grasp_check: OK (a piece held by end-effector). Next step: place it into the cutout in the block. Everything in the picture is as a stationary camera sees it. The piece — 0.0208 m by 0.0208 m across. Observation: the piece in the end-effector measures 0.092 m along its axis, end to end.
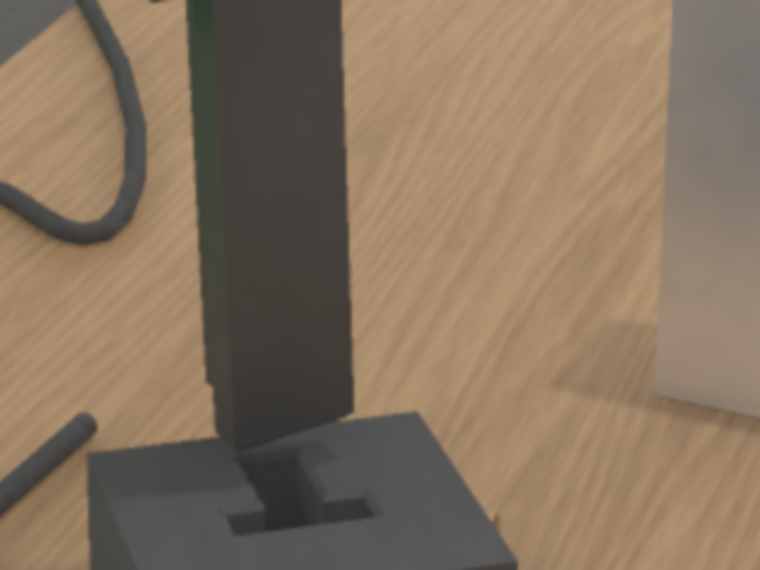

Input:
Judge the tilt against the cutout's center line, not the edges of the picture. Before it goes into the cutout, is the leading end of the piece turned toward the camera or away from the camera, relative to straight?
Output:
away
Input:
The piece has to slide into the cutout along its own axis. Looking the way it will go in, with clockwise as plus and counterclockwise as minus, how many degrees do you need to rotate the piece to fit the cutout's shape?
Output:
+14°
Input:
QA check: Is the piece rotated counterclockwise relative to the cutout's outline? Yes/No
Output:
Yes
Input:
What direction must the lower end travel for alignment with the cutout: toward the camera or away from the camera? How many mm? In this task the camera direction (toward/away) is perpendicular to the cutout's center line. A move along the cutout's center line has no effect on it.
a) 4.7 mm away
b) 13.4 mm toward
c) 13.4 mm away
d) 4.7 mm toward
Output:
b
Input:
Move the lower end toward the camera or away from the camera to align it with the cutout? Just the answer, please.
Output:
Toward
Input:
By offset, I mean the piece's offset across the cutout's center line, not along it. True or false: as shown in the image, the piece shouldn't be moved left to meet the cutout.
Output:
True
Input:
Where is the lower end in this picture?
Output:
x=261, y=409
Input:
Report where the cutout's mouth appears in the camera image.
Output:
x=287, y=488
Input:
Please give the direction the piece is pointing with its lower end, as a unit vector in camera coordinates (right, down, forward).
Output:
[0.05, 0.92, 0.39]
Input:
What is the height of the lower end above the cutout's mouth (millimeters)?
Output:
6.2 mm
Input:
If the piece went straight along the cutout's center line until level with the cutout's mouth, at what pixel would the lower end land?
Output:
x=261, y=445
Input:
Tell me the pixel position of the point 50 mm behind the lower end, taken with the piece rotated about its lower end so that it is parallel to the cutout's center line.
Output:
x=260, y=107
